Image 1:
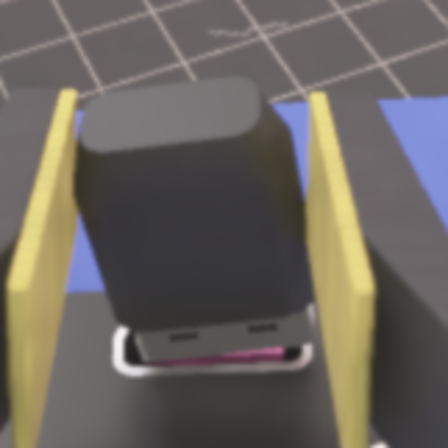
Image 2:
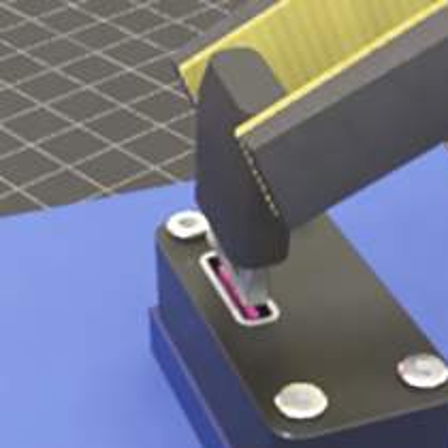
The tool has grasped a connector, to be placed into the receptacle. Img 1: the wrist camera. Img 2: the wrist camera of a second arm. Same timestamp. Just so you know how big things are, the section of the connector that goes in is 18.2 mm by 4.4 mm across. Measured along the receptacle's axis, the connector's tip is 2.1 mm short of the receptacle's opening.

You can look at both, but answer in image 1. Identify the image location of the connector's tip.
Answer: x=228, y=337
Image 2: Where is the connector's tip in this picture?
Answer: x=238, y=268
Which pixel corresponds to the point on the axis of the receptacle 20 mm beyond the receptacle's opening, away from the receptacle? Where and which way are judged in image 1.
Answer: x=201, y=215
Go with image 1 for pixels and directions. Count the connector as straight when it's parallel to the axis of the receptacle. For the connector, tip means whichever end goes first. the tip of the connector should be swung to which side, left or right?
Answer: left
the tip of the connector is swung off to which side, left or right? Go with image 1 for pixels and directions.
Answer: right
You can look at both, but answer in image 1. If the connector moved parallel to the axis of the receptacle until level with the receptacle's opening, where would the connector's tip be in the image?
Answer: x=229, y=349
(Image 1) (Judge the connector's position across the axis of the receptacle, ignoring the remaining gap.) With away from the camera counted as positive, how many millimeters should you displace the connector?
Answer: 1 mm
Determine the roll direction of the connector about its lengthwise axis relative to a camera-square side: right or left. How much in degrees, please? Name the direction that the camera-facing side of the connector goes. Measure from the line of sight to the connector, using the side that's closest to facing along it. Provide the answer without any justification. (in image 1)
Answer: left, 12°
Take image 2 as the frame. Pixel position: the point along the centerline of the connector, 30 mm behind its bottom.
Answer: x=248, y=96
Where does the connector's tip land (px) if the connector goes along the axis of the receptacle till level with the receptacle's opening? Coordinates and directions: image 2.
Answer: x=237, y=279
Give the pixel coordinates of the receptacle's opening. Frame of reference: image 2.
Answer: x=238, y=286
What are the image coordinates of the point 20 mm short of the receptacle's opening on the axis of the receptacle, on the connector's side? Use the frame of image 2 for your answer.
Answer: x=238, y=170
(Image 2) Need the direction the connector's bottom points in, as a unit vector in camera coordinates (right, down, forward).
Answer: [-0.04, 0.62, 0.78]
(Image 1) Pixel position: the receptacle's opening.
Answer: x=212, y=345
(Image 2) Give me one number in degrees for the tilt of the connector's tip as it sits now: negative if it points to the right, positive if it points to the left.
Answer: +3°
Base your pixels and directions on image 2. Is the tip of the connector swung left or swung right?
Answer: It's swung left.
